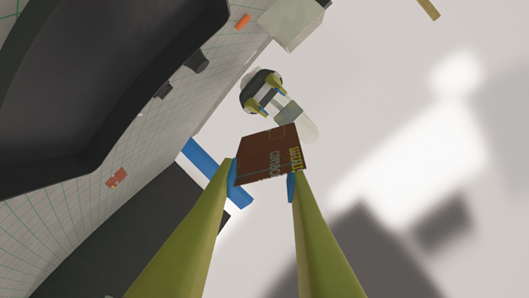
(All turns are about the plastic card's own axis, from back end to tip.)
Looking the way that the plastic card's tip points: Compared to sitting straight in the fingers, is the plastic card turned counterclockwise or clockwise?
counterclockwise
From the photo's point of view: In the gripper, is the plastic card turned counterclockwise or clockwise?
counterclockwise
